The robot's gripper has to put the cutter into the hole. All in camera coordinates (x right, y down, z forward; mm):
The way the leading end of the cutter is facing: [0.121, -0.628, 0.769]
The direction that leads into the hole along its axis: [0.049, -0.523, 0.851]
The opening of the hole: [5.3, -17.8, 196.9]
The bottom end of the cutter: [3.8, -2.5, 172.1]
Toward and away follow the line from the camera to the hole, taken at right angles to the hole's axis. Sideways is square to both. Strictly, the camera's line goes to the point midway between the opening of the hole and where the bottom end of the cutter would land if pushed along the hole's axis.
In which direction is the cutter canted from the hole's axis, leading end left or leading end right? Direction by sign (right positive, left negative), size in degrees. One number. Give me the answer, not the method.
4

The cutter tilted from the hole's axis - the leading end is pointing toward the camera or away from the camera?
Toward

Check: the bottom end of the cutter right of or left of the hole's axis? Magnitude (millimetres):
0 mm
